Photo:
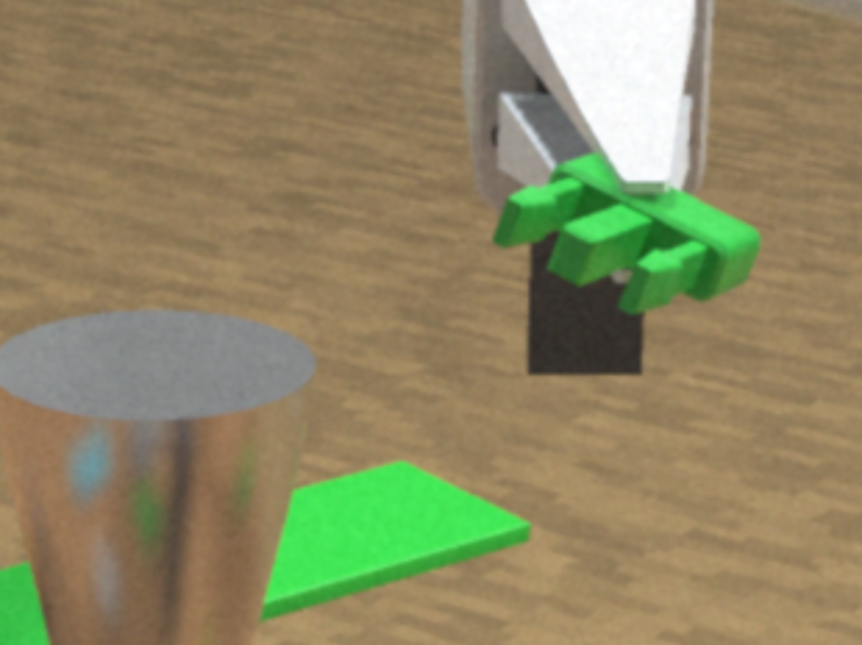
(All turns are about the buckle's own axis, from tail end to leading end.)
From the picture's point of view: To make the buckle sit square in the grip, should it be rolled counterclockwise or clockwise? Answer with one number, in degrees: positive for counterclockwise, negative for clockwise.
16
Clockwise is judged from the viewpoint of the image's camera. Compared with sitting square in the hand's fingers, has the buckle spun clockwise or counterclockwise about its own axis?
Clockwise
